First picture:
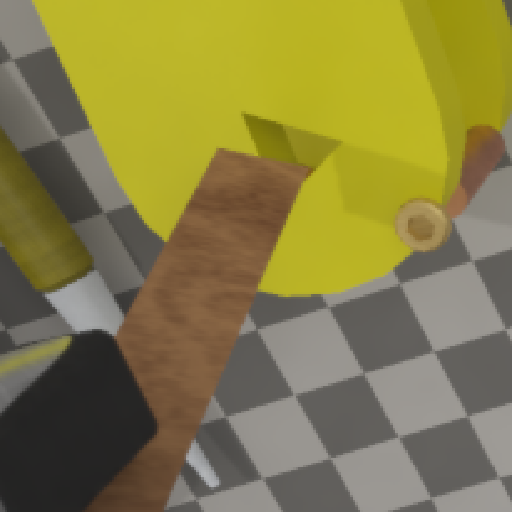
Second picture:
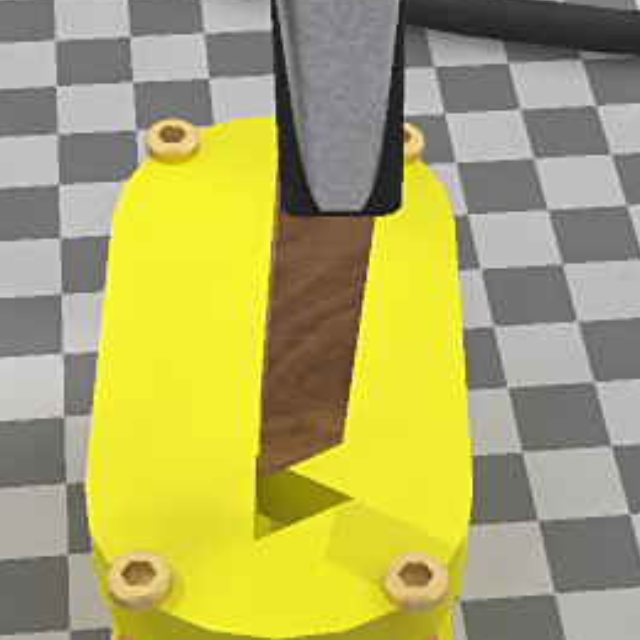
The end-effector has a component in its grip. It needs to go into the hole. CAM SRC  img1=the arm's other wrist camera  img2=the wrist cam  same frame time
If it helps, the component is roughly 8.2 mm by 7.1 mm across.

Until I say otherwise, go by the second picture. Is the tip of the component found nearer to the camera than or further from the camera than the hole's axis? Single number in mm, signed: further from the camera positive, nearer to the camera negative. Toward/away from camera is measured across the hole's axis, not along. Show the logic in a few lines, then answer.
The second picture: tip at [286, 443], hole at [287, 497]
The first picture: tip at [262, 177], hole at [288, 153]
Let g be the gap along the axis, d the offset away from the second picture's camera, and s the offset to the right in the second picture
s ≈ -0.1 mm
In the second picture it looks 4.6 mm out along the axis: 0.66 g + 0.75 d = 4.6
In the first picture it looks 0.1 mm across the axis (down is positive): -0.91 d + 0.42 s = 0.1
Solving: g = 7.1 mm, d = -0.2 mm
Answer: -0.2
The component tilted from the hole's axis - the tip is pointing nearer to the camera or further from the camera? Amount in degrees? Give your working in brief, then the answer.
If it were straight, the component would be seen about 43° from end-on
It's seen about 32° from end-on
Its tail end leans 43 - 32 = 11° nearer to the camera, so its tip points further from the camera
Answer: Further, 11°
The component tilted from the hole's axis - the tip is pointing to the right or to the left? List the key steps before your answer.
Tip at [286, 443]
30 mm back along its center line: [308, 220]
If it were straight, that would be at [285, 162]
The difference has a component of 22.9 px to the right
At about 13.87 px/mm, that's 22.9 / 13.87 = 1.7 mm
Its tail end leans asin(1.7 / 30) = 3° that way, so its tip points to the left
Answer: Left
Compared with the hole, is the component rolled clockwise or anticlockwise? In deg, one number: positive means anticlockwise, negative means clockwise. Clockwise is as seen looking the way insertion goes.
0
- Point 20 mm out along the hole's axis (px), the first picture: [210, 220]
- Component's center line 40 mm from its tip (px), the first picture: [142, 429]
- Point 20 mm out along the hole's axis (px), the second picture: [287, 332]
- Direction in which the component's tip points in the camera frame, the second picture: [-0.08, 0.49, 0.87]
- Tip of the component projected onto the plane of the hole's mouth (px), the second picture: [286, 499]
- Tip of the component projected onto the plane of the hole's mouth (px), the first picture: [288, 155]
